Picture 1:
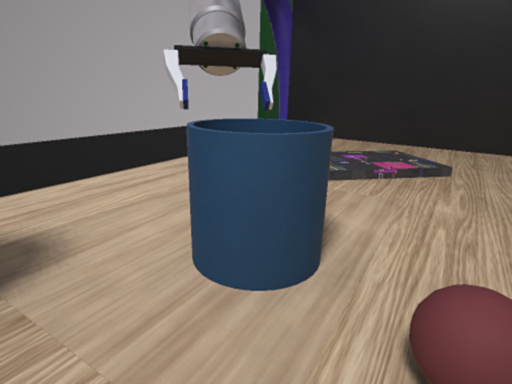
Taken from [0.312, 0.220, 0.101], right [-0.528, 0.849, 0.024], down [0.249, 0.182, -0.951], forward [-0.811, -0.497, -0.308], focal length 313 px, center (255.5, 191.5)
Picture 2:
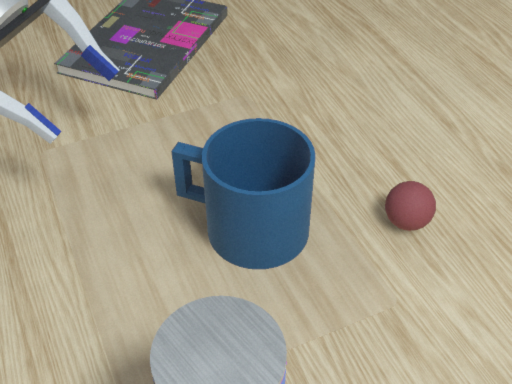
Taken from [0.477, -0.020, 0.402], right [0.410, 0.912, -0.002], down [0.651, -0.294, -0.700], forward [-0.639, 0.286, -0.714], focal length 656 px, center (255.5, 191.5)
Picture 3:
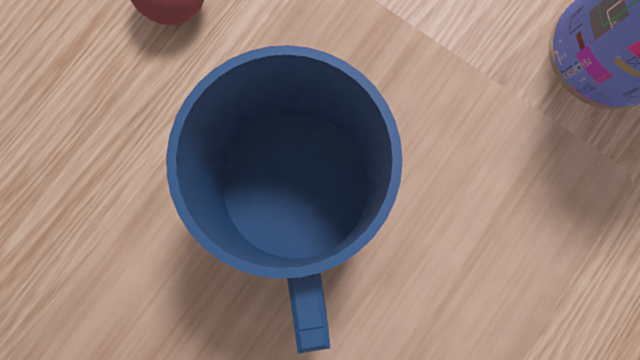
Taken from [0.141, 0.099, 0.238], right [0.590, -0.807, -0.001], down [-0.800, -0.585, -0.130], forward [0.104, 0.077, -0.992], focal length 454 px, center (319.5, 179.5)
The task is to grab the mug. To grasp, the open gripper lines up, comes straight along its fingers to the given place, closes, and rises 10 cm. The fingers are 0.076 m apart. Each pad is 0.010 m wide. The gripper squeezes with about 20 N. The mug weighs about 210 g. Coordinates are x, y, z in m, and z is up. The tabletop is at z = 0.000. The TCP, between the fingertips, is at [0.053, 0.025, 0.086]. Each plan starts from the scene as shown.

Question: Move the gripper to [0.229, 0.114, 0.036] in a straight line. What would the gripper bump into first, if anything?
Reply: The mug

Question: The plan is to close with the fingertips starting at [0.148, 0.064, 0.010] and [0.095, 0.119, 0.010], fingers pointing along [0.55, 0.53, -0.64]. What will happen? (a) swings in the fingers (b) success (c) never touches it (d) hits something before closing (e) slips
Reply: b

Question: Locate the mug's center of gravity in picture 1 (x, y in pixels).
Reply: [255, 200]
